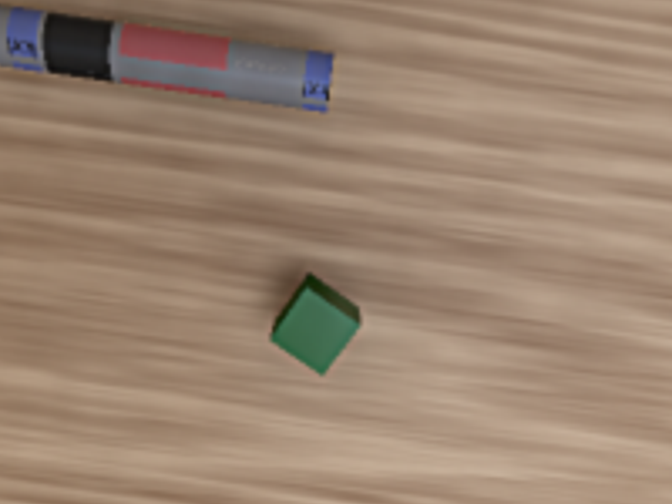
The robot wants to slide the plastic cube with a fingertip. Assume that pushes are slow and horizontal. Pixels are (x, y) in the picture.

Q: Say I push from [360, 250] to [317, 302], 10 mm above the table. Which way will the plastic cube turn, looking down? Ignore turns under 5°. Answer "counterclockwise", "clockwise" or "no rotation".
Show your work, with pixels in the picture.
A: In the picture, it goes mostly down.
The center of mass is at [315, 323].
The push's line passes left of the center of mass.
Pushing down, left of the center of mass, turns it counterclockwise.
Answer: counterclockwise
